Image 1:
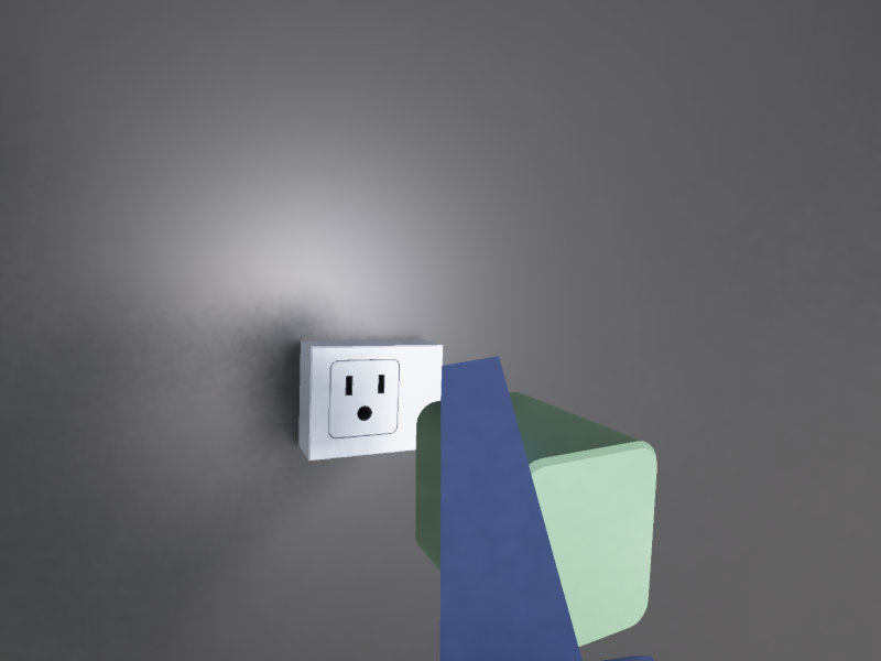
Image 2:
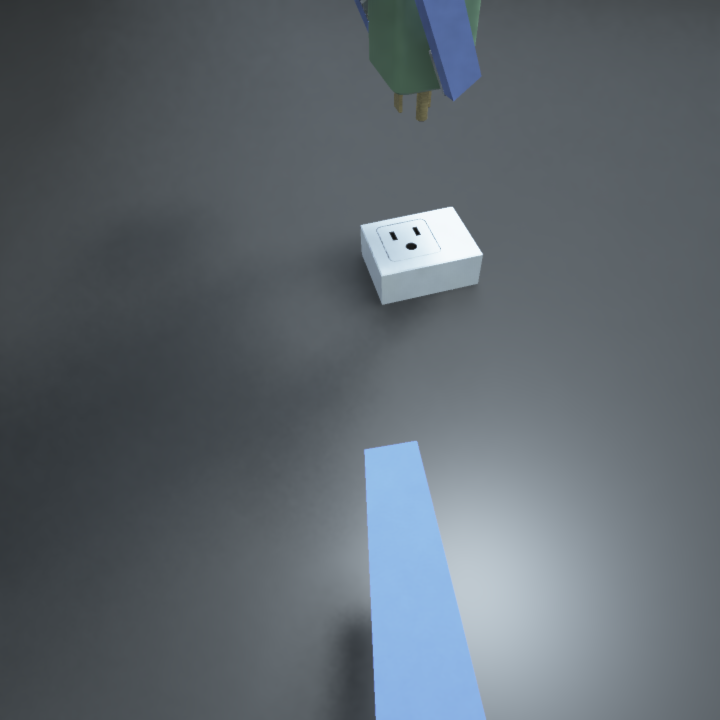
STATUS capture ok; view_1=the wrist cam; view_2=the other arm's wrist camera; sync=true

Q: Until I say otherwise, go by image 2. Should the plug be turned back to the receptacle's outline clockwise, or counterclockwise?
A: clockwise

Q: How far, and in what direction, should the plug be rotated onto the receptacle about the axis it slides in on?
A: 2 degrees clockwise

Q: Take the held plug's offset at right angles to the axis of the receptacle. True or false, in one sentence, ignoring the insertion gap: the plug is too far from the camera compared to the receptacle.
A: True, it is too far from the camera.

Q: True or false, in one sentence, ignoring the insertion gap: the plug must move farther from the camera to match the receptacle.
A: False, it must not move farther from the camera.

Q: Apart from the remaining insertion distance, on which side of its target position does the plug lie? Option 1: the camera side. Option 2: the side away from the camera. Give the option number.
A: 2

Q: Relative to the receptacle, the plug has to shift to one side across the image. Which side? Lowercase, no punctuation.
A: left

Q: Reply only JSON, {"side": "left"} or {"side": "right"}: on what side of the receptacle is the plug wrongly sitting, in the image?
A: {"side": "right"}

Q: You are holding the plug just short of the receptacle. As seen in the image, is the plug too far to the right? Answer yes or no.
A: Yes
